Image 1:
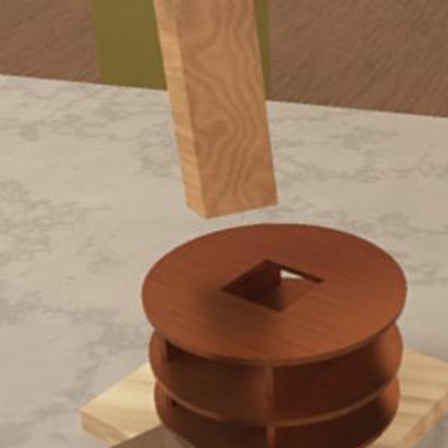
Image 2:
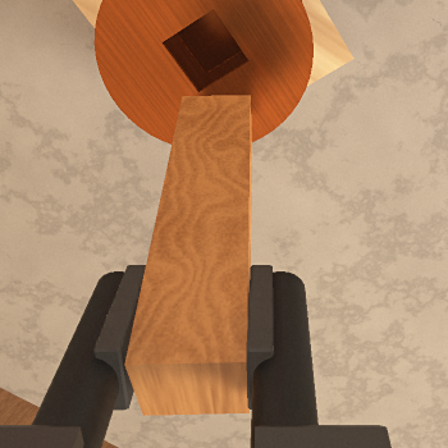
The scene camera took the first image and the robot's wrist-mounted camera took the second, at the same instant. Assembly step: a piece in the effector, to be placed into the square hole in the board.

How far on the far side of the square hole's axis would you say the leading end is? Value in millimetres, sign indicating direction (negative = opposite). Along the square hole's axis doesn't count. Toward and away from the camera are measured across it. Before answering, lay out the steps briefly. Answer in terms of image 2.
Image 2: leading end at [218, 122], square hole at [205, 52]
Image 1: leading end at [231, 205], square hole at [272, 284]
Let g be the gap along the axis, d the offset away from image 2's camera, and s the offset to the right in image 2
s ≈ 13.1 mm
In image 2 it looks 23.0 mm out along the axis: 0.3 g + 0.95 d - 0.1 s = 23.0
In image 1 it looks 27.5 mm out along the axis: 0.86 g + 0.51 d - 0.01 s = 27.5
Solving: g = 20.9 mm, d = 19.0 mm
So: +19.0

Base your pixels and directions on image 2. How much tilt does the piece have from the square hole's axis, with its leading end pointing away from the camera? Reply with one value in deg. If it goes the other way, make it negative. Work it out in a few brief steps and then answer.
Leading end at [218, 122]
50 mm back along its center line: [208, 225]
If it were straight, that would be at [202, 193]
The difference has a component of 32.1 px farther from the camera
At about 2.84 px/mm, that's 32.1 / 2.84 = 11.3 mm
Its rear end leans asin(11.3 / 50) = 13° that way, so its leading end points closer to the camera
So: -13

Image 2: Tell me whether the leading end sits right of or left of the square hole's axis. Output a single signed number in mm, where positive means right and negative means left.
+13.1

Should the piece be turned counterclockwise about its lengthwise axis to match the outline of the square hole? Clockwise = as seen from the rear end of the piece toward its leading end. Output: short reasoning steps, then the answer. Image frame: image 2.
Across its leading end, its midline runs from [185, 122] to [251, 121]
Matched to the square hole, that would run from [192, 136] to [245, 108]
So it's rolled about 32° clockwise
So: Yes
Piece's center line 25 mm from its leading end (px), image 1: [220, 132]
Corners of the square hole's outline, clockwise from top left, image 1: [219, 289], [265, 258], [325, 279], [279, 313]
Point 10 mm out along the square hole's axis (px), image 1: [271, 258]
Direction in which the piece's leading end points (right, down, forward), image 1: [0.14, 0.92, 0.37]
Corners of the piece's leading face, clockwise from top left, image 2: [182, 95], [250, 95], [251, 146], [188, 147]
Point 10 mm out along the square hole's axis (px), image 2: [202, 59]
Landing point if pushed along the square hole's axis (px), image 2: [223, 102]
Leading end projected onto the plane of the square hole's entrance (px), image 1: [234, 258]
